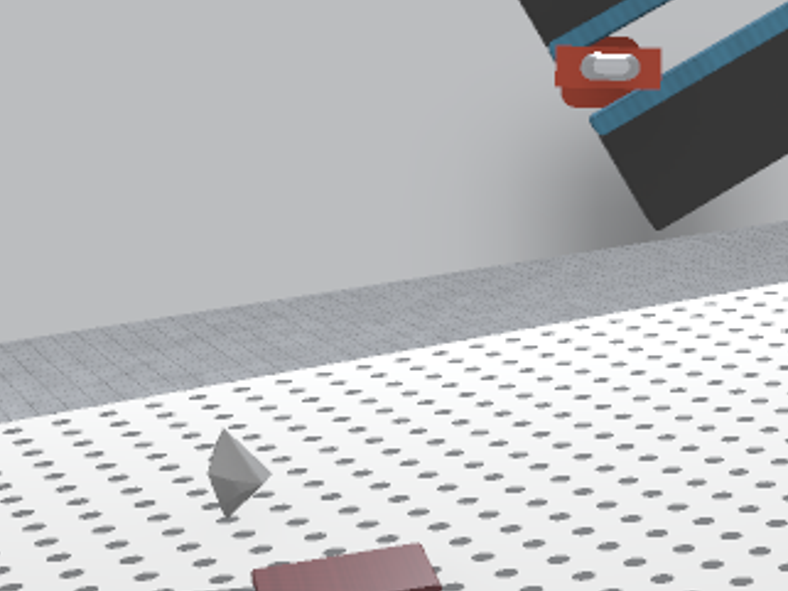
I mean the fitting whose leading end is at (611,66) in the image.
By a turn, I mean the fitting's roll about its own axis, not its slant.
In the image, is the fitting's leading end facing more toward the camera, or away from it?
toward
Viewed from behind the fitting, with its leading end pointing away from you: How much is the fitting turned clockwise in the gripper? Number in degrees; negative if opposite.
-31.7
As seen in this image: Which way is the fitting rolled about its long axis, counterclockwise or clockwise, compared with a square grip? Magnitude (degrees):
31.7° clockwise
